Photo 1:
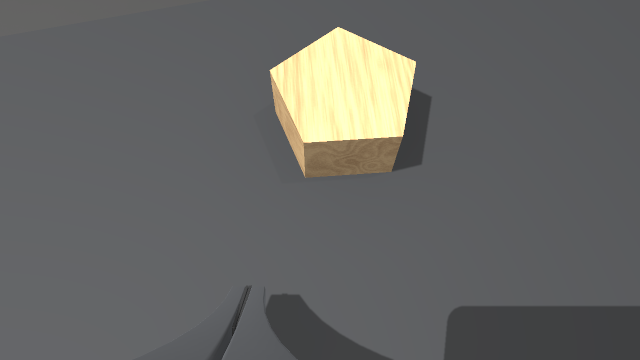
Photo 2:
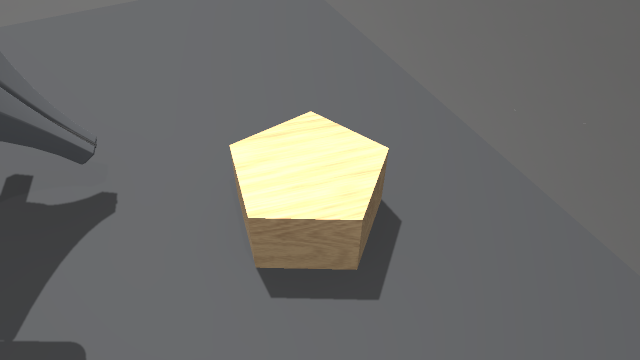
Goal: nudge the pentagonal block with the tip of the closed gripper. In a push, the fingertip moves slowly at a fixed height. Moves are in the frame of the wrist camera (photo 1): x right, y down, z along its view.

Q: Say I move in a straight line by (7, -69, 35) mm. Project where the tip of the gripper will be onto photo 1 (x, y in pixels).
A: (281, 98)

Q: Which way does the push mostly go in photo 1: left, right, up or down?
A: up

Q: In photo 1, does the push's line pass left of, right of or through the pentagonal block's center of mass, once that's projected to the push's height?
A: Left of it

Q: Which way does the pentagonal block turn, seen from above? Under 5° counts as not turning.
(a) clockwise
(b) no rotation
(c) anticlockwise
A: a
